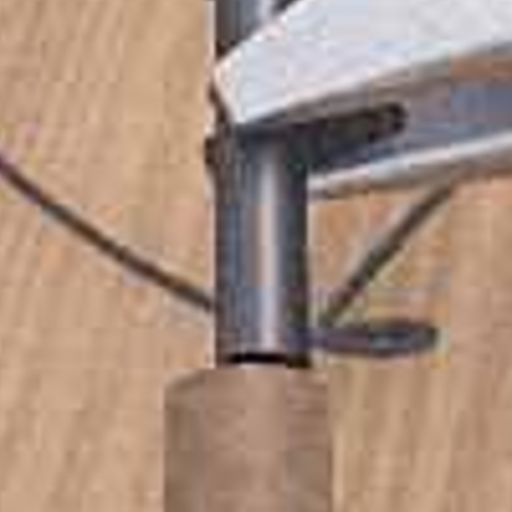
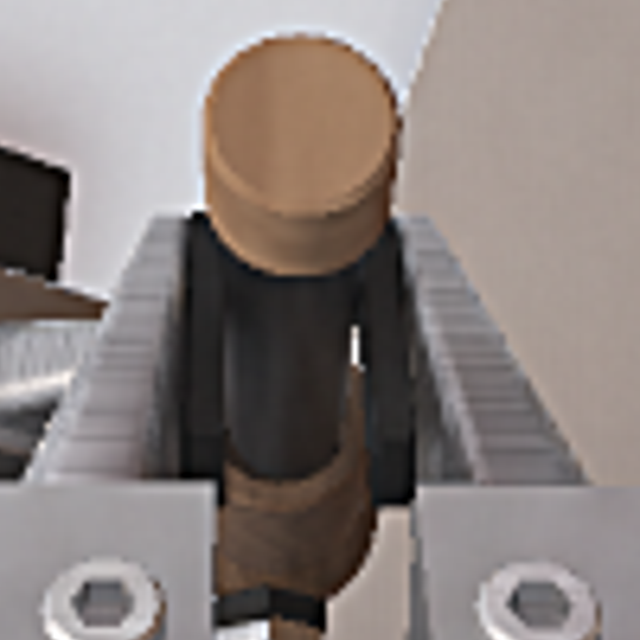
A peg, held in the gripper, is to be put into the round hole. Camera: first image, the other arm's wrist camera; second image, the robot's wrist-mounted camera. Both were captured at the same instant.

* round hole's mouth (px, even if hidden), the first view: [247, 392]
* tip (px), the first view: [262, 375]
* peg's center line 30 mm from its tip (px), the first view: [259, 70]
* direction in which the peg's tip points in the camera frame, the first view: [-0.01, 0.90, -0.44]
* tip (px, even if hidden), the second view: [285, 423]
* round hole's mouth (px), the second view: [278, 412]
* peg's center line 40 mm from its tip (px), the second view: [298, 181]
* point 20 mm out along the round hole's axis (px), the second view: [283, 304]
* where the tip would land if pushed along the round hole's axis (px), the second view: [284, 431]
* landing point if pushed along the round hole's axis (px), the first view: [263, 394]
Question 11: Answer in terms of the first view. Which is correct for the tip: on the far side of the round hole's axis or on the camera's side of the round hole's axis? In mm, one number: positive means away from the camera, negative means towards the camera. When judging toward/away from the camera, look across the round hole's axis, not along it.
1
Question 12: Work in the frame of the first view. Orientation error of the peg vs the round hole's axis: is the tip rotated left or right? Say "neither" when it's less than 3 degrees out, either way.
neither
